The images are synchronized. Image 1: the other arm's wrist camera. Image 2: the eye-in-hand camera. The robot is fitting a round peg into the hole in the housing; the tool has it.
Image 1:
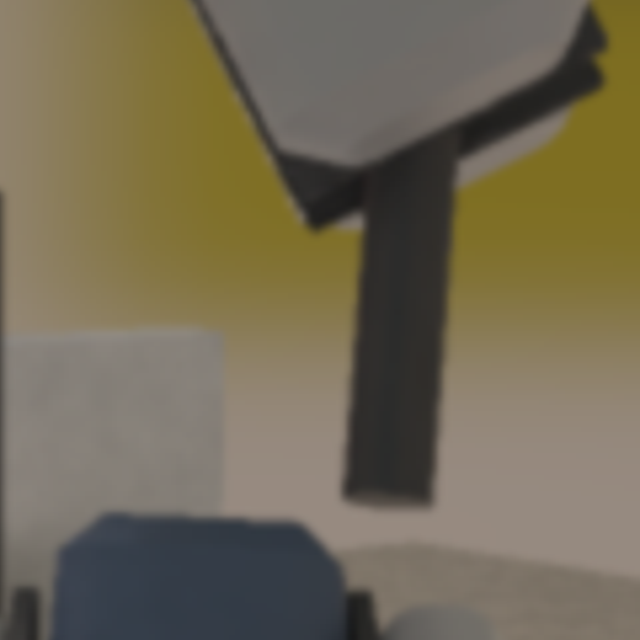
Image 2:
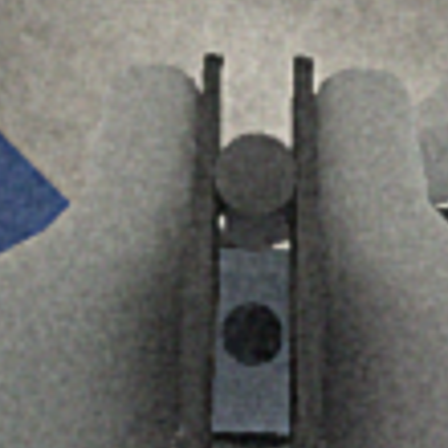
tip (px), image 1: (387, 502)
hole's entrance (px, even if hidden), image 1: (216, 541)
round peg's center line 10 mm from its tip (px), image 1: (402, 301)
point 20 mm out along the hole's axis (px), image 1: (243, 162)
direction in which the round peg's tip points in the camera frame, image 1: [-0.09, 0.99, -0.14]
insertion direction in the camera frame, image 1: [-0.08, 0.96, -0.25]
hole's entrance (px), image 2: (252, 334)
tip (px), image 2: (254, 222)
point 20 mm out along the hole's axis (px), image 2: (217, 338)
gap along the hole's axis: 2.2 mm
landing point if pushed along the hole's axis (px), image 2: (258, 223)
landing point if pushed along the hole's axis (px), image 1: (384, 546)

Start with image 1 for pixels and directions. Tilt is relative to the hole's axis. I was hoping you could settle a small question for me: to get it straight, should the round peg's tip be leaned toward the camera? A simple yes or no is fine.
Yes

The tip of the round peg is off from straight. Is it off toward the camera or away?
away

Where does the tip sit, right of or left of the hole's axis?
right

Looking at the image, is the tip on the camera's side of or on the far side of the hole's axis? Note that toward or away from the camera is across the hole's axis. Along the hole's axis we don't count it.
camera's side

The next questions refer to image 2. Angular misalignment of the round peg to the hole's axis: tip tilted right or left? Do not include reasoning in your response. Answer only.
left

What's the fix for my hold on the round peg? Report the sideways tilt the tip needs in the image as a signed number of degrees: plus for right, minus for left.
6.6°
